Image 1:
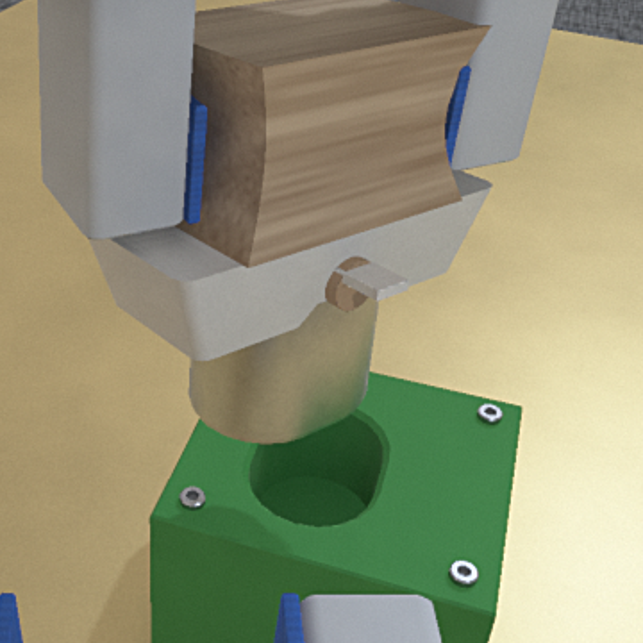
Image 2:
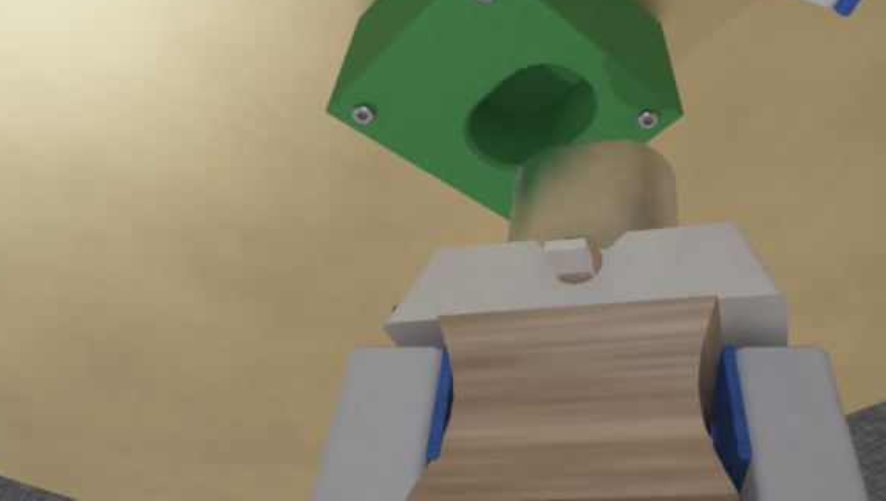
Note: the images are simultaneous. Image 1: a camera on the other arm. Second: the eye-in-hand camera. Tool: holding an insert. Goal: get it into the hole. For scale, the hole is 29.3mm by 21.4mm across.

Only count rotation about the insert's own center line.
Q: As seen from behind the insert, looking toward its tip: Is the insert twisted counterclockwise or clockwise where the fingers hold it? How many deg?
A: Counterclockwise, 11 degrees
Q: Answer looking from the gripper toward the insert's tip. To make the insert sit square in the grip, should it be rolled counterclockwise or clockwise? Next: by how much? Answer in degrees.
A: Clockwise, 11 degrees
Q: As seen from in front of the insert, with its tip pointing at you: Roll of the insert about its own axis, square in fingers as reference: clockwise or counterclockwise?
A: Clockwise
